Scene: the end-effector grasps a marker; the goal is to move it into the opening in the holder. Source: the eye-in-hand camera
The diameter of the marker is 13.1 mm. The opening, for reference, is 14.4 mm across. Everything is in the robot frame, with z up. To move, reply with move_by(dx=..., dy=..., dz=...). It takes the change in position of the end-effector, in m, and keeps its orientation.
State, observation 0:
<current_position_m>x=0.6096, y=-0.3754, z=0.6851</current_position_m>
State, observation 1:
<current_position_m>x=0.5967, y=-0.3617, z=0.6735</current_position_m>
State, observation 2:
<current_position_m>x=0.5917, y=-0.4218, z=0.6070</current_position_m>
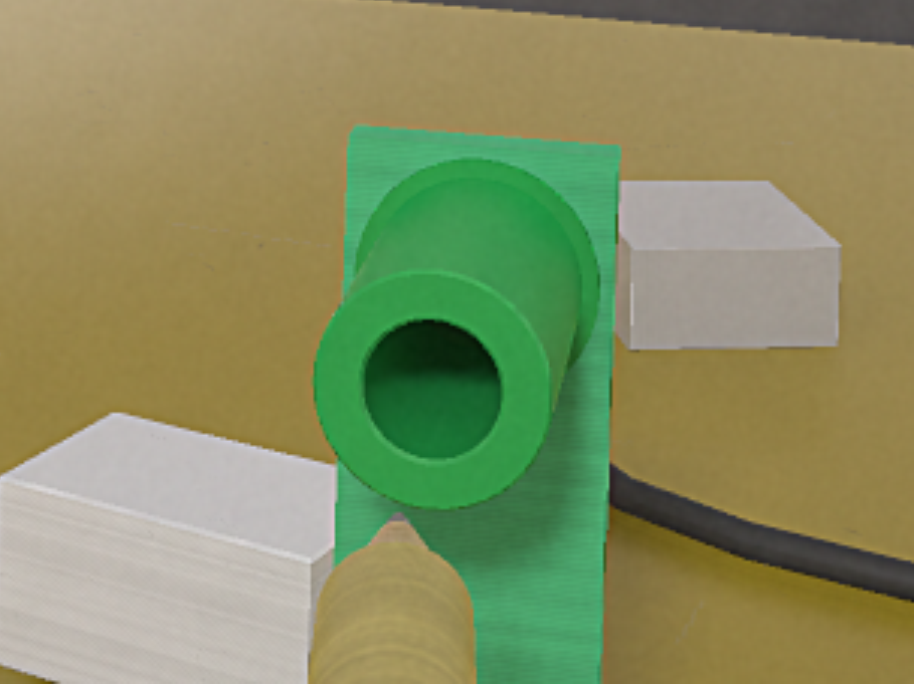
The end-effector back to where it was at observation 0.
move_by(dx=0.0179, dy=0.0464, dz=0.0781)
